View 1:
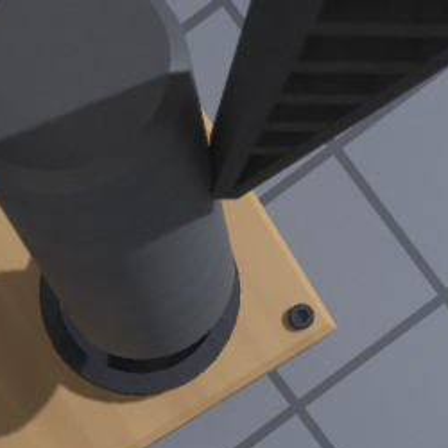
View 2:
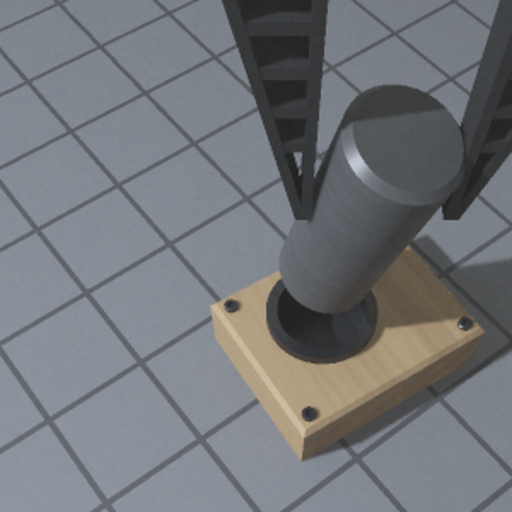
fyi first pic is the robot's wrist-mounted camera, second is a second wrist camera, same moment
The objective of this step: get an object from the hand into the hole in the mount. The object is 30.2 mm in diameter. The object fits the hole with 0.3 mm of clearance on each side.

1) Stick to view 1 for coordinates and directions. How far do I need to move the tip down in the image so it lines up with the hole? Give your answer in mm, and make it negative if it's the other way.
-1.6
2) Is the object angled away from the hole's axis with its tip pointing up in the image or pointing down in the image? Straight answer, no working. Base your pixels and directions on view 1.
down
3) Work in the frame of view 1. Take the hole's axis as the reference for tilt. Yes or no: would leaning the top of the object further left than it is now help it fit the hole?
no
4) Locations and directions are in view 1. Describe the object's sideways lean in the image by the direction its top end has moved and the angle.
Left, 12°
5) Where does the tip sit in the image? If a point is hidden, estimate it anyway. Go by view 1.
(148, 280)
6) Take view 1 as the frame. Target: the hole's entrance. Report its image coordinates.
(139, 292)
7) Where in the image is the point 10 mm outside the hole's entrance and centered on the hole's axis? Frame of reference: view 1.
(142, 281)
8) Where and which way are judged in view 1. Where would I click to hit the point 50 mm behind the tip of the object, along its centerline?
(88, 132)
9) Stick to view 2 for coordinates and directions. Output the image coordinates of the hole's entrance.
(321, 309)
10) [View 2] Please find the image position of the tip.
(323, 271)
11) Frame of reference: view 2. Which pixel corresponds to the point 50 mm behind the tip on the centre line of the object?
(383, 177)
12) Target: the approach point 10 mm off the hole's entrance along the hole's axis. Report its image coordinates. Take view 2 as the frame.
(324, 292)
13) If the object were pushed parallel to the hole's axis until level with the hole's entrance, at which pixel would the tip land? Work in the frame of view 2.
(319, 305)
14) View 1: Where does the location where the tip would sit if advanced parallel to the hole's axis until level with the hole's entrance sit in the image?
(143, 300)
